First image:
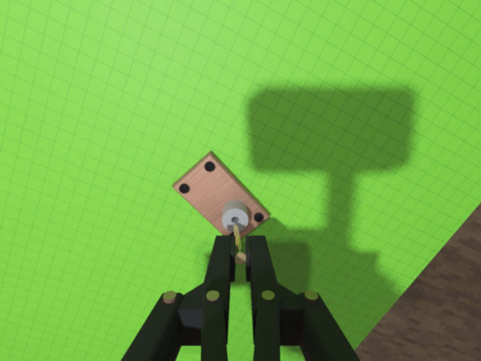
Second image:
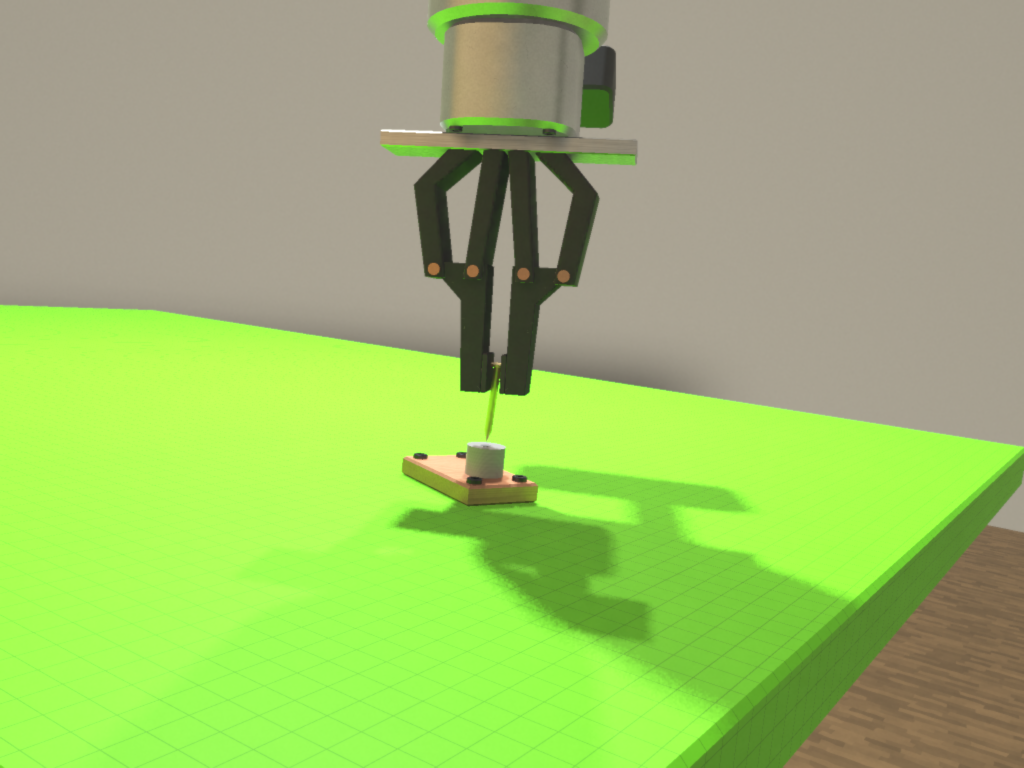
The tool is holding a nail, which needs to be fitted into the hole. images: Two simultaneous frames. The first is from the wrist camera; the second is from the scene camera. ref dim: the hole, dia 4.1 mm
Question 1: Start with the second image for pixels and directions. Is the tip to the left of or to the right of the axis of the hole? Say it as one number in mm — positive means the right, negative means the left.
-0.2
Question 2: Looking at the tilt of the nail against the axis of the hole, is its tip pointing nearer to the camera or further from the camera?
Further
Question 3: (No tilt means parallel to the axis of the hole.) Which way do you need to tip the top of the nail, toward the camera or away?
away
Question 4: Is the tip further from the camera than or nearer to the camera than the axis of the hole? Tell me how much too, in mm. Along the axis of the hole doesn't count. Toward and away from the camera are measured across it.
Nearer, 0.9 mm
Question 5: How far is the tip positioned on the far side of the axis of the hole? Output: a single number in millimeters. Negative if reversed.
-0.9
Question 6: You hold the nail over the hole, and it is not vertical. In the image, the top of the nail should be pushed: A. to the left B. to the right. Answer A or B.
A
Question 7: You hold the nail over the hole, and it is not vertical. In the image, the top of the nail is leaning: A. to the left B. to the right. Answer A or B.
B
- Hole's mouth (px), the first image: [235, 220]
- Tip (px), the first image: [235, 223]
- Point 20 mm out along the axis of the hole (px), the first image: [235, 239]
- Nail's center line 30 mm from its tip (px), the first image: [240, 256]
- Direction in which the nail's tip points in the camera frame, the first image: [-0.10, -0.40, 0.91]
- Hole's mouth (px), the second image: [486, 445]
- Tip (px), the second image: [486, 441]
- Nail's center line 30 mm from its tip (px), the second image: [497, 367]
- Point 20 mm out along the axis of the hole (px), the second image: [491, 395]
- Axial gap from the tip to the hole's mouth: 1.9 mm
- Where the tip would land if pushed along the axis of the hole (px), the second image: [486, 445]
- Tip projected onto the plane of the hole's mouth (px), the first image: [235, 221]
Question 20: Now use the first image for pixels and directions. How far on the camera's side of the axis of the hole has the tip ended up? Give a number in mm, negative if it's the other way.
-1.0
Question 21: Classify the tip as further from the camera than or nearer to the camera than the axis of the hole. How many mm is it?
Further, 1.0 mm
